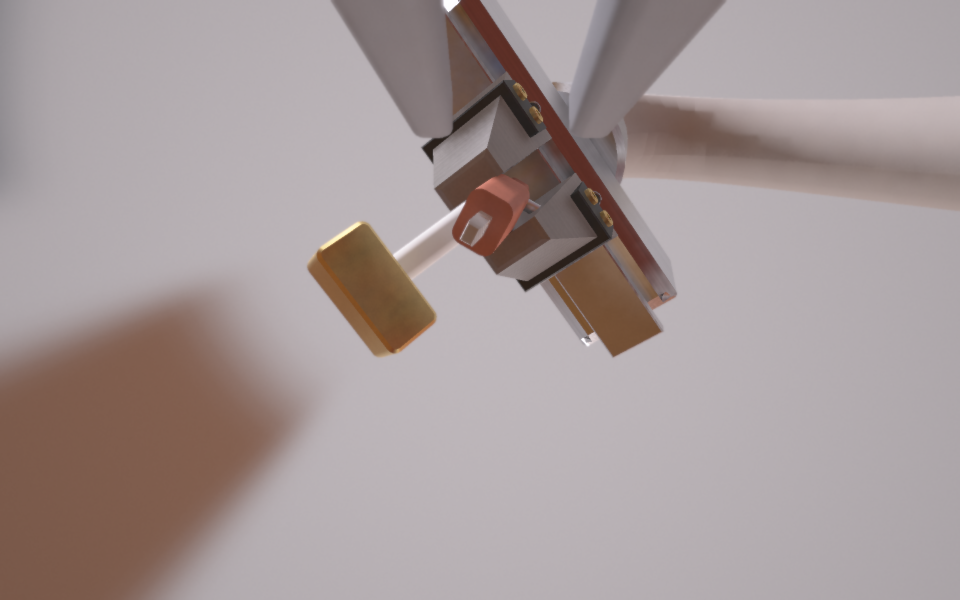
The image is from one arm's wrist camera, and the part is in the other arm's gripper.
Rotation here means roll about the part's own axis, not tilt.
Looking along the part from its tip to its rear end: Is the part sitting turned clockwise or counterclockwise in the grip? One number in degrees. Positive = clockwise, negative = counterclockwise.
-26
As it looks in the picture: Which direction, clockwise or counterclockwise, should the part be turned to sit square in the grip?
clockwise
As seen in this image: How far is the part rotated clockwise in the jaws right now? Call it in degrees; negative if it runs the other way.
-26
